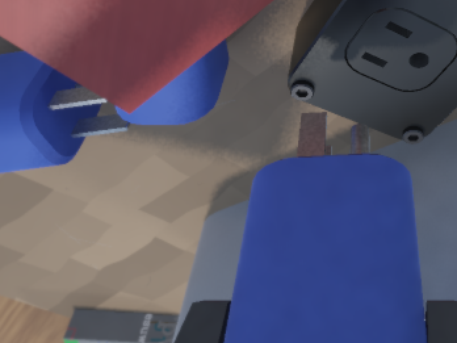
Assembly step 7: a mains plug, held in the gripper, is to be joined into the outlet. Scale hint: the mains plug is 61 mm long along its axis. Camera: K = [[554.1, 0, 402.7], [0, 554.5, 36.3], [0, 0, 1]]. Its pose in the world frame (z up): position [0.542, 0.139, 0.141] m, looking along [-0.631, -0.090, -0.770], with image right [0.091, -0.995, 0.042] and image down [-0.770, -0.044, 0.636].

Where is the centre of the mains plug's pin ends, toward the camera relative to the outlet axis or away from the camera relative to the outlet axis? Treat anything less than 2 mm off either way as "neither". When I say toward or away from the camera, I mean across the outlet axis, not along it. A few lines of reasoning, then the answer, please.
Tip at (337, 129), outlet at (401, 52)
Gap along the axis ≈ 21.2 mm
Pushed straight in, it lands at (340, 73)
Its miss has a component of 20.7 px away from the camera
Scale that way ≈ 2.62 px/mm
Offset = 20.7 / 2.62 = 7.9 mm
So: away
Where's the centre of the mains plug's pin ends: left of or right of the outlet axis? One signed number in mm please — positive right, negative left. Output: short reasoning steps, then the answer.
Tip at (337, 129), outlet at (401, 52)
Gap along the axis ≈ 21.2 mm
Pushed straight in, it lands at (340, 73)
Its miss has a component of 61.1 px left
Scale that way ≈ 3.53 px/mm
Offset = 61.1 / 3.53 = 17.3 mm
So: -17.3
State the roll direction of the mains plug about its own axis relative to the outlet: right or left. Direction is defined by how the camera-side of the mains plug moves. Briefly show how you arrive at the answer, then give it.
Across its tip, its midline runs from (305, 131) to (368, 127)
Matched to the outlet, that would run from (308, 118) to (364, 139)
So it's rolled about 33° left
So: left
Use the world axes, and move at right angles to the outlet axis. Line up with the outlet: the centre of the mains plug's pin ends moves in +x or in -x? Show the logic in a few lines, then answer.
Move right ≈ 17.3 mm, along [0.05, -1.00, 0.00]
Move away from the camera ≈ -7.9 mm, along [-1.00, -0.05, 0.00]
x: 17.3 × 0.05 + -7.9 × -1.0 = 8.8 mm
So: +x
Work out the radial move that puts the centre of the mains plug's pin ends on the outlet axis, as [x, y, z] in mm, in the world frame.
[8.8, -16.9, 0.0]
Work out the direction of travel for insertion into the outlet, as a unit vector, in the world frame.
[0.00, 0.00, -1.00]
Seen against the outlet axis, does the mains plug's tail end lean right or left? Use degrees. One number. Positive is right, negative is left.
1
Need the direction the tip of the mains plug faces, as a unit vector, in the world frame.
[-0.02, 0.02, -1.00]
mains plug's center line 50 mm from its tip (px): (329, 330)
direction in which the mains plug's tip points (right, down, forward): [-0.06, -0.62, 0.78]
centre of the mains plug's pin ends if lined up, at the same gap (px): (405, 108)
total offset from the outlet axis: 19.0 mm
